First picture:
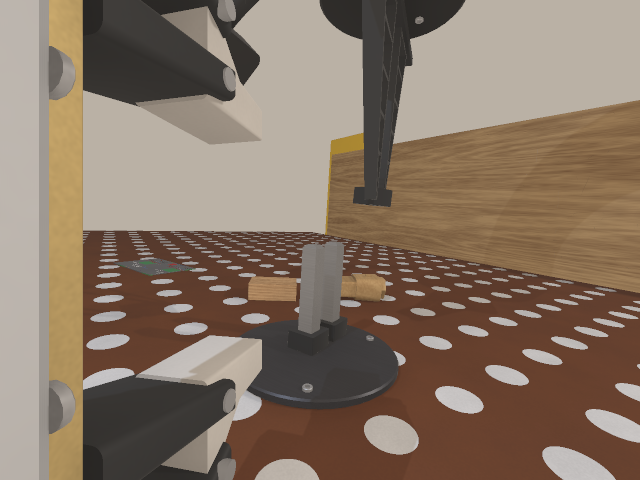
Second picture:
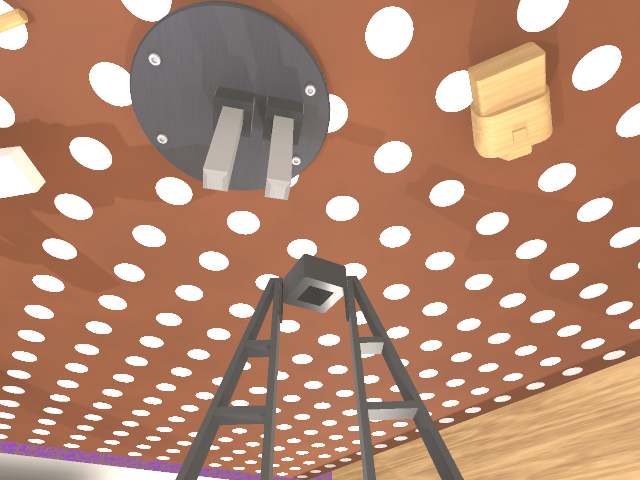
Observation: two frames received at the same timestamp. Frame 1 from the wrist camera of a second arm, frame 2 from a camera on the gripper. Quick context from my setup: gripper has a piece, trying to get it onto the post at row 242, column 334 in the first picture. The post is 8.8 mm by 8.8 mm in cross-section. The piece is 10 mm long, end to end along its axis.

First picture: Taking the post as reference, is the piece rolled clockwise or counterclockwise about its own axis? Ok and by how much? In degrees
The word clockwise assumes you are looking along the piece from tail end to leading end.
Clockwise, 17.7°
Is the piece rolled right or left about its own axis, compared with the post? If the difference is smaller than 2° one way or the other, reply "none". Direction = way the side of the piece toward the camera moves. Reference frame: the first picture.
Left
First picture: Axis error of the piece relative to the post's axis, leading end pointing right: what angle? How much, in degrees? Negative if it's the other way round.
-2.3
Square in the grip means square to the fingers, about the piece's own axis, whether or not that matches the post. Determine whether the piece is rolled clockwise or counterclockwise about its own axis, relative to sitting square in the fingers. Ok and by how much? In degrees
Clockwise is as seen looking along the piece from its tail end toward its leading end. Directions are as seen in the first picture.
Clockwise, 30.0°
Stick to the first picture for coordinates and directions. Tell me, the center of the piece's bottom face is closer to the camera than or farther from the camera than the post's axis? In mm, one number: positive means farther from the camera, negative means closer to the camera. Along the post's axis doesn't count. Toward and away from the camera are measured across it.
8.0
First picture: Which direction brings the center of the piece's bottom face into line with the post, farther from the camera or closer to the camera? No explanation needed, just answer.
Closer
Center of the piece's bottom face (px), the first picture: (371, 205)
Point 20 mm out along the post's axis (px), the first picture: (336, 208)
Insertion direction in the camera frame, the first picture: [-0.06, 0.99, 0.10]
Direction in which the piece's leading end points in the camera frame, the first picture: [-0.10, 0.99, 0.10]
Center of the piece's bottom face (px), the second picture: (314, 272)
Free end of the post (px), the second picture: (277, 192)
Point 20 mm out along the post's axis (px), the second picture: (274, 230)
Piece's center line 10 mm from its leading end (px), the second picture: (315, 296)
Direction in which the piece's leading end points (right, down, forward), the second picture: [-0.05, -0.74, 0.67]
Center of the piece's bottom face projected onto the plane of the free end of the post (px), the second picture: (312, 227)
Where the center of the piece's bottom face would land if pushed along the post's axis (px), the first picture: (368, 243)
